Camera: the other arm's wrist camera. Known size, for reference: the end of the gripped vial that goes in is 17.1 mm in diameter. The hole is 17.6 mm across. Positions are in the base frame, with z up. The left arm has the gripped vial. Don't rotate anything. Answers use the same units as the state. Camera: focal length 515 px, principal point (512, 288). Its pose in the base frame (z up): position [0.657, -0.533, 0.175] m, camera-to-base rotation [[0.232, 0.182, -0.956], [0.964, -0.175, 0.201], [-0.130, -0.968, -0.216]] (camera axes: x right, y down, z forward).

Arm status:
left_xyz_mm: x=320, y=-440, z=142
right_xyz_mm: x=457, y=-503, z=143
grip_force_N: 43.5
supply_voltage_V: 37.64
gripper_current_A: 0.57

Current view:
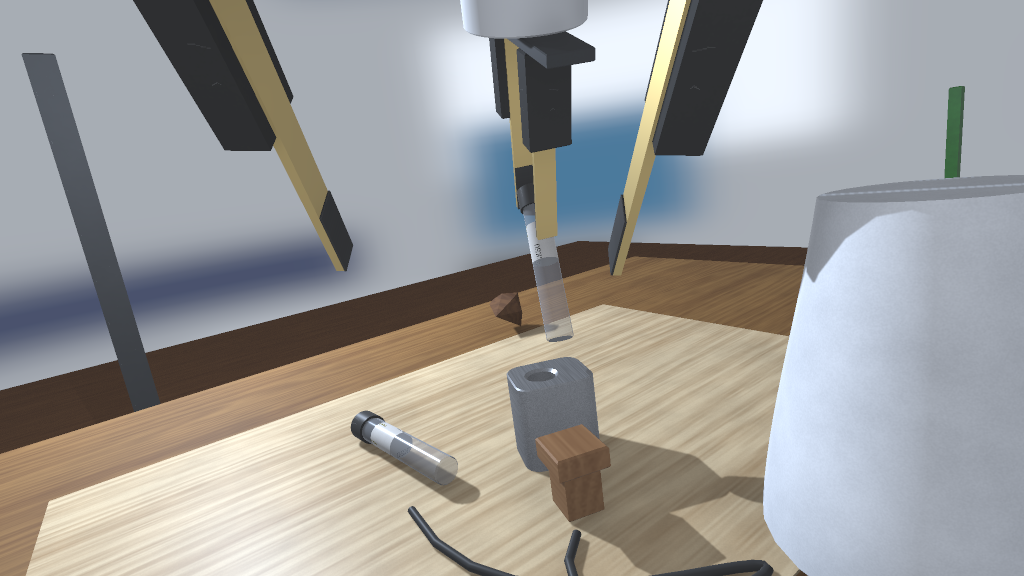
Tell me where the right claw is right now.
x=457, y=-503, z=143

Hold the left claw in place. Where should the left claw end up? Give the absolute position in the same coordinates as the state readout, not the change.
x=320, y=-440, z=142
